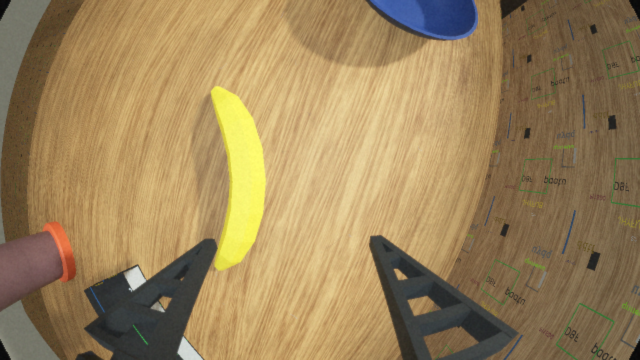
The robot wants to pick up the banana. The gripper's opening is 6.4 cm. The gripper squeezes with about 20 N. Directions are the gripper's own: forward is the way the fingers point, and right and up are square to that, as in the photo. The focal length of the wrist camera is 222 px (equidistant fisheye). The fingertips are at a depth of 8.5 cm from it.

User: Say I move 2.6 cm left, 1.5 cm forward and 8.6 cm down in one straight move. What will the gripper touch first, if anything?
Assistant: Nothing

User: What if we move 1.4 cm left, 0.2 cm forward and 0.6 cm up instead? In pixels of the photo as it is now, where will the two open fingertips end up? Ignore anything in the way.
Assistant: (187, 227) and (336, 227)

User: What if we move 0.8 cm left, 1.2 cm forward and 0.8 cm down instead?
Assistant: (213, 241) and (344, 240)
